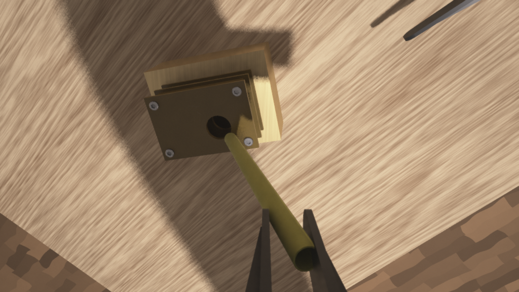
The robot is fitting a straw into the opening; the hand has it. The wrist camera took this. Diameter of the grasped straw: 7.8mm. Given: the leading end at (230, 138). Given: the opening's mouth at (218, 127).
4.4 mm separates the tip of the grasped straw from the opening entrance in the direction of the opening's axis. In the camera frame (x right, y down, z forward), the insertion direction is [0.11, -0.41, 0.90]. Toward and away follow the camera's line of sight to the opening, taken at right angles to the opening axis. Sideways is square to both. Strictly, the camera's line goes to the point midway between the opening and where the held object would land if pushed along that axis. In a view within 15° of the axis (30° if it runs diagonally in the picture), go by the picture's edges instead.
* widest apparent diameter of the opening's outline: 26 px
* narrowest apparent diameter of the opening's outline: 23 px
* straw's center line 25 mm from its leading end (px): (237, 149)
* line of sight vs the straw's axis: 17°
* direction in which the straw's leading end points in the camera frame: [-0.23, -0.26, 0.94]
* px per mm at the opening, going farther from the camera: 1.4
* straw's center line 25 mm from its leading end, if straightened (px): (222, 156)
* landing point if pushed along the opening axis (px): (231, 136)
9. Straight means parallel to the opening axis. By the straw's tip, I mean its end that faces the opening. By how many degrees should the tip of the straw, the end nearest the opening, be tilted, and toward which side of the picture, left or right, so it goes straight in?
13° to the right
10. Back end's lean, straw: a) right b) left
a
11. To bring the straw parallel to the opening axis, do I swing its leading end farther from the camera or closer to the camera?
closer
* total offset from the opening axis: 9.8 mm
